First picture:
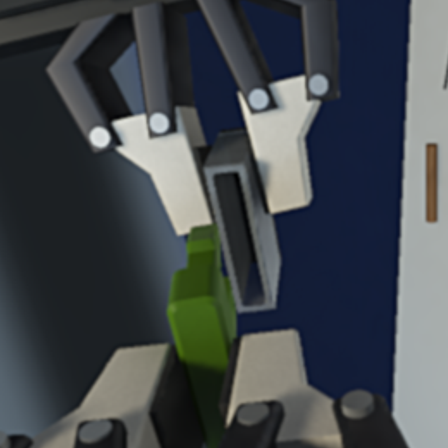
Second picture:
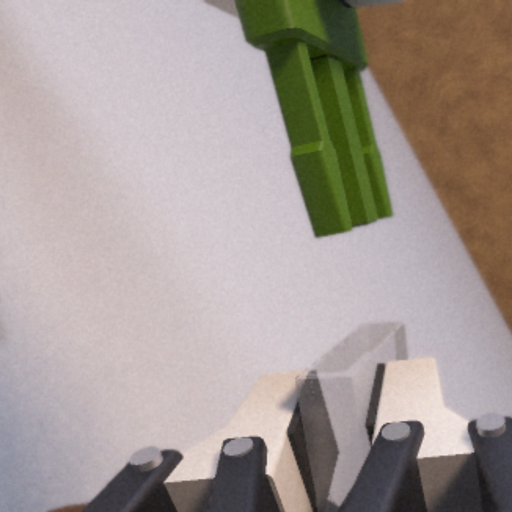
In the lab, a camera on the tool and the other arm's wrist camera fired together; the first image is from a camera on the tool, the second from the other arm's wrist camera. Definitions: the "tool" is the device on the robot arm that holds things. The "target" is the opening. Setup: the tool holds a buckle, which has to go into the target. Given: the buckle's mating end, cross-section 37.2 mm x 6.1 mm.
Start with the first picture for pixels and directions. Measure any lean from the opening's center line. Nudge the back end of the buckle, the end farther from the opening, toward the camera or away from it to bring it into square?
Away from it
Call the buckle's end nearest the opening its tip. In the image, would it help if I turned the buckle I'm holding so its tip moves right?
Yes
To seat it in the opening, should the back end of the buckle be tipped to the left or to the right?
left
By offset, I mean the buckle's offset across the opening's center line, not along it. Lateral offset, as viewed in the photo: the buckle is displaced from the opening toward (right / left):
Left
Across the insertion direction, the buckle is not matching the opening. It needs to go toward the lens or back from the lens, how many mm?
Toward the lens, 2.7 mm.
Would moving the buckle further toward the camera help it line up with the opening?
Yes
